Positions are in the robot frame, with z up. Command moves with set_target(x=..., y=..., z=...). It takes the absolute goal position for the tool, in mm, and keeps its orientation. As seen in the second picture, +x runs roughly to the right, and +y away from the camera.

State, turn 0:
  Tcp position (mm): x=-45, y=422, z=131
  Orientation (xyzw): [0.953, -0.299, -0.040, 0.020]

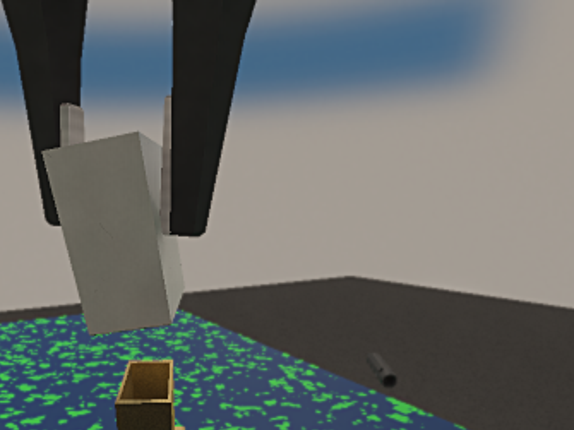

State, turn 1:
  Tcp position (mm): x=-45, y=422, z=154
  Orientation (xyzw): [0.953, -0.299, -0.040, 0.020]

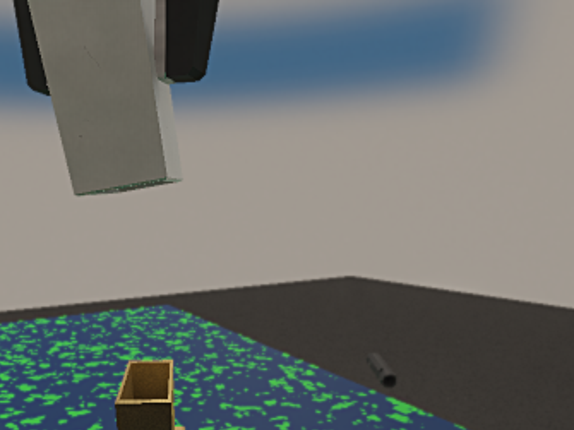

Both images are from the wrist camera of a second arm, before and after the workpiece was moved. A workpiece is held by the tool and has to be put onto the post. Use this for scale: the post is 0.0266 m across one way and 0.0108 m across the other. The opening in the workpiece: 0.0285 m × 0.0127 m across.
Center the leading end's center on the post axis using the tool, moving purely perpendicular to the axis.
set_target(x=-45, y=420, z=154)
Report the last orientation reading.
[0.953, -0.299, -0.040, 0.020]
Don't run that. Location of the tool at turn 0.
x=-45, y=422, z=131
